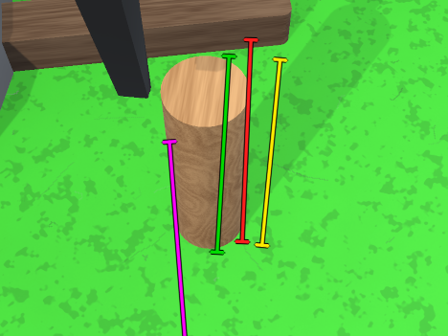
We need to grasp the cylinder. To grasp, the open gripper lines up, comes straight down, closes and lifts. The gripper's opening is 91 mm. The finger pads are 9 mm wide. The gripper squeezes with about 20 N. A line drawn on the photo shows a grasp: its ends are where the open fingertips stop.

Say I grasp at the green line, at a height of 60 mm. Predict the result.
It's held firmly, and lifts cleanly.
